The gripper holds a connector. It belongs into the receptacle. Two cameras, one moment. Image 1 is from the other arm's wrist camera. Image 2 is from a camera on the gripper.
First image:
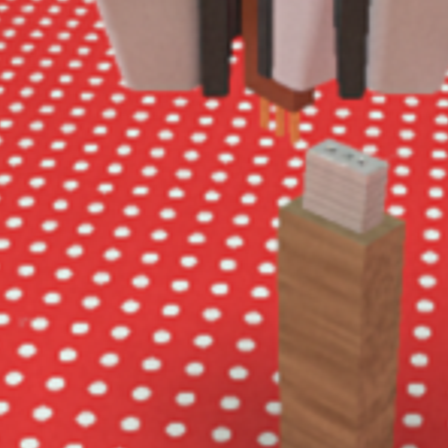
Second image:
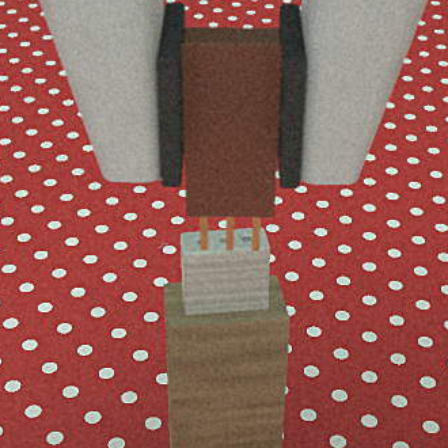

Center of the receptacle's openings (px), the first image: (347, 155)
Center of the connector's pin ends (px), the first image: (279, 134)
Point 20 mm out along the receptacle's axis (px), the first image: (357, 49)
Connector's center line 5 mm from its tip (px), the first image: (279, 107)
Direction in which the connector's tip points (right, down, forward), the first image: [0.01, 0.86, 0.52]
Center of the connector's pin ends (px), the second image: (229, 248)
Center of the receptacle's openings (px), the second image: (224, 239)
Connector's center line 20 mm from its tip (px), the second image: (231, 121)
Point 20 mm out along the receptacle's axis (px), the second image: (224, 123)
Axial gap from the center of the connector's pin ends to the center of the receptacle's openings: 9.5 mm
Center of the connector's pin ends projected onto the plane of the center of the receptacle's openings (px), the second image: (229, 305)
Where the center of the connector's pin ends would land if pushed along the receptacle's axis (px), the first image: (276, 186)
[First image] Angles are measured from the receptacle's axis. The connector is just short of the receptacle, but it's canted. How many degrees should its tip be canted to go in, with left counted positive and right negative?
+4°
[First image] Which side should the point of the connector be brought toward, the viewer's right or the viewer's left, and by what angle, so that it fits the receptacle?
The viewer's left, 4°
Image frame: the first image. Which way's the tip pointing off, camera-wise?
Away from the camera.
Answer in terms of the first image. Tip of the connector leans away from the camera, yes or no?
Yes
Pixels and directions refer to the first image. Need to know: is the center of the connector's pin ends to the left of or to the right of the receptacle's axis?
Left
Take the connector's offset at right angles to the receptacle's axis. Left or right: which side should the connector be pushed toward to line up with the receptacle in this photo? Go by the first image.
right
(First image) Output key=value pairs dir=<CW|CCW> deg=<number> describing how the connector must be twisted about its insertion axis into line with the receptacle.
dir=CCW deg=8
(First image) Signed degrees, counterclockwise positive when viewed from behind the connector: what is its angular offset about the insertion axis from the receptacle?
-8
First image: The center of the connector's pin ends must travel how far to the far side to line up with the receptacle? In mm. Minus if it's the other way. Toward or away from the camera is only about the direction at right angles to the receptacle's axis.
13.4
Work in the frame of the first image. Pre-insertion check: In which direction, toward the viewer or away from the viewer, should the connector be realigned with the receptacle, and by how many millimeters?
Away from the viewer, 13.4 mm
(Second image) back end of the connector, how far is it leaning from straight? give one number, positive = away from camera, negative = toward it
-6°
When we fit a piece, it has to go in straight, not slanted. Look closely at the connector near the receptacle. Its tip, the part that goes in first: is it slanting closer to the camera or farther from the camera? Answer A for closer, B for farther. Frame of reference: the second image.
B
